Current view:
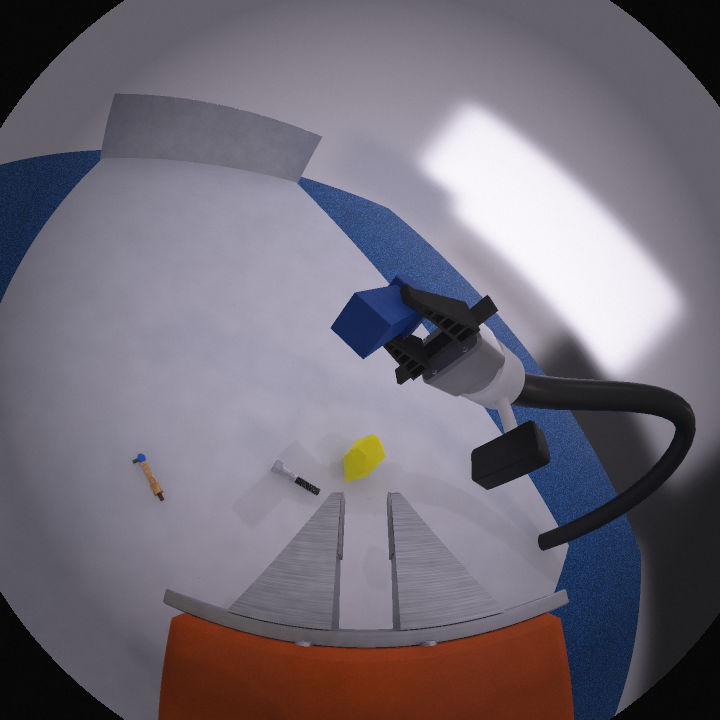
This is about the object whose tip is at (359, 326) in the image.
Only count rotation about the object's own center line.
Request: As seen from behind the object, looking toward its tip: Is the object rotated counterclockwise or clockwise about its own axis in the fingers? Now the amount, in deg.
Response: 7° clockwise
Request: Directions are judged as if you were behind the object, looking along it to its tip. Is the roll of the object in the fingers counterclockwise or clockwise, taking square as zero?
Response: Clockwise
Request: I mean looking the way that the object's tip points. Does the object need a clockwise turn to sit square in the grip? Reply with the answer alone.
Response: No
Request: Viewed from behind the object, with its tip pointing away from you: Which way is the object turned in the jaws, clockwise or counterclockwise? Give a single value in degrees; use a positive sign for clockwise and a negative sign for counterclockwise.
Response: 7
